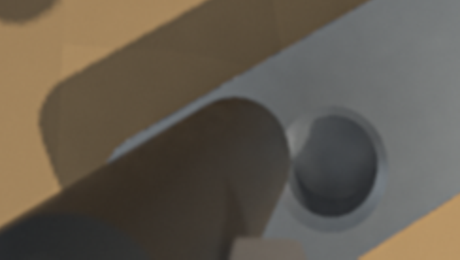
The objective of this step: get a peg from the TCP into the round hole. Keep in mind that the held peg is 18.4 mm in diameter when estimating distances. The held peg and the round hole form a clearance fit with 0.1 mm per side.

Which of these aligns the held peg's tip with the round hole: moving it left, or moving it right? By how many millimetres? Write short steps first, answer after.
Tip at (233, 158), round hole at (331, 167)
Gap along the axis ≈ 31.5 mm
Pushed straight in, it lands at (264, 123)
Its miss has a component of 68.1 px left
Scale that way ≈ 4.99 px/mm
Offset = 68.1 / 4.99 = 13.6 mm
=> right, 13.6 mm
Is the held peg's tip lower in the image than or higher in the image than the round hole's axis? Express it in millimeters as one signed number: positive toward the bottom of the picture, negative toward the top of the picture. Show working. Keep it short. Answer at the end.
Tip at (233, 158), round hole at (331, 167)
Gap along the axis ≈ 31.5 mm
Pushed straight in, it lands at (264, 123)
Its miss has a component of 44.1 px toward the top of the picture
Scale that way ≈ 5.53 px/mm
Offset = 44.1 / 5.53 = 8.0 mm
=> -8.0
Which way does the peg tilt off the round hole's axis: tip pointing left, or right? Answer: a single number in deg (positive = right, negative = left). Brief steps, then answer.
Tip at (233, 158)
30 mm back along its center line: (179, 218)
If it were straight, that would be at (179, 218)
The difference has a component of 0.0 px right
At about 8.94 px/mm, that's 0.0 / 8.94 = 0.0 mm
Its tail end leans asin(0.0 / 30) = 0° that way
=> 0
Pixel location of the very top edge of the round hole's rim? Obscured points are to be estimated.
(332, 116)
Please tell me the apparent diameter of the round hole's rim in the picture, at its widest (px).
104 px
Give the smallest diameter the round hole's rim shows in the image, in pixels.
93 px
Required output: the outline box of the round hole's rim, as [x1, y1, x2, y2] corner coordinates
[284, 117, 377, 220]
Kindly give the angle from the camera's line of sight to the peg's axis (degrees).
15 degrees
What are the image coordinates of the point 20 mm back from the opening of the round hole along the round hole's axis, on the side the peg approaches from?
(324, 195)
